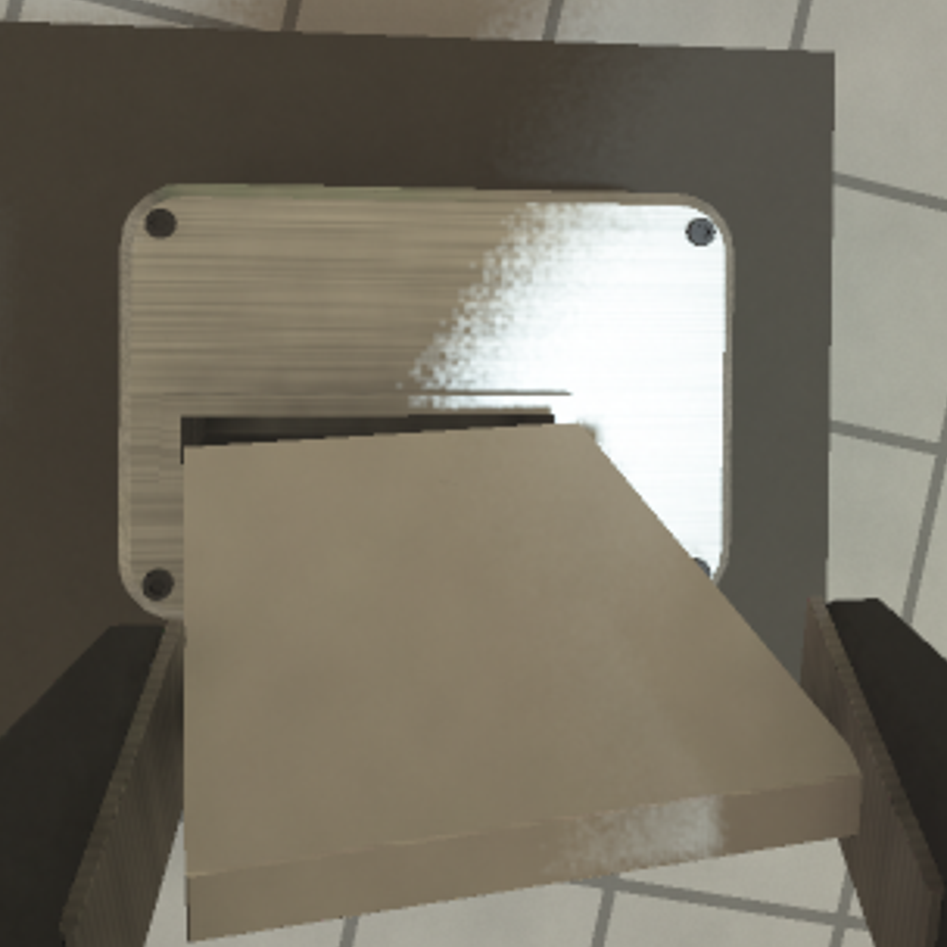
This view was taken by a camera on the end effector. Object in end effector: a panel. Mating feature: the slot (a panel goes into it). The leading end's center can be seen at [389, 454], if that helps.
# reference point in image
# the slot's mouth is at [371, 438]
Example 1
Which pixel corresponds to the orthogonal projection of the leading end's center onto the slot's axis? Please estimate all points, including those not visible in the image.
[373, 452]
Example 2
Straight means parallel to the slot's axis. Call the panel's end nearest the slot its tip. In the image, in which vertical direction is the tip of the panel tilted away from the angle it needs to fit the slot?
Up
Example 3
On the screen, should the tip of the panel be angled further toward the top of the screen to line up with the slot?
No
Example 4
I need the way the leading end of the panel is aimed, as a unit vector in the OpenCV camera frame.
[-0.25, -0.26, 0.93]
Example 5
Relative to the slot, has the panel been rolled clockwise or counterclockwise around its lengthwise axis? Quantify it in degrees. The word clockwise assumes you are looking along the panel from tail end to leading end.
counterclockwise, 1.6°
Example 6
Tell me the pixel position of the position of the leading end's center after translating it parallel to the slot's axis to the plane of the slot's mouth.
[385, 439]
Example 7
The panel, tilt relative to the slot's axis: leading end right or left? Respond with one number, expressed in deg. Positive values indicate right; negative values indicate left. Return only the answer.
-7.1
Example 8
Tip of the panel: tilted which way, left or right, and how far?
7.1° to the left
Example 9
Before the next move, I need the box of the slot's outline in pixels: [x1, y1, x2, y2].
[180, 414, 555, 463]
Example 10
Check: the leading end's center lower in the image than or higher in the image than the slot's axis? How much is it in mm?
lower, 0.2 mm
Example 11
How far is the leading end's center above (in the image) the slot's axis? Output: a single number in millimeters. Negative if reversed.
-0.2
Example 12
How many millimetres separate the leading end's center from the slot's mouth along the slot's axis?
Can't tell exactly from nearly end-on: roughly 0 to 17 mm. A look from the side would help.
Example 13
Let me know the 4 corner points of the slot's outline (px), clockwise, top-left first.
[181, 416], [555, 414], [555, 460], [180, 463]
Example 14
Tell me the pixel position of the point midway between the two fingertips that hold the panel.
[499, 669]
